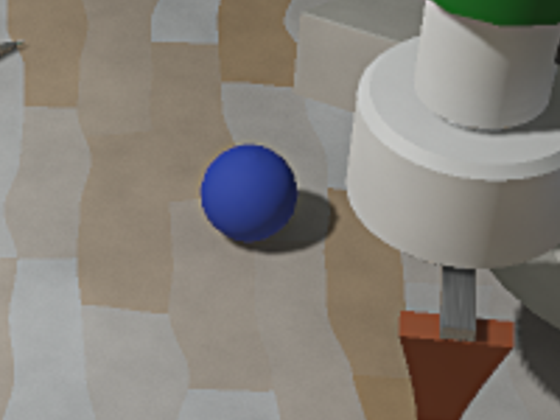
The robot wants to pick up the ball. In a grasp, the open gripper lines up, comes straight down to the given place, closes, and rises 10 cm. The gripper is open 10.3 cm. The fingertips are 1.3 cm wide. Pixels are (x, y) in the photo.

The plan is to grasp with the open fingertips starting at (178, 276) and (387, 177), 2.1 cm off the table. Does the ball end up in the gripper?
No
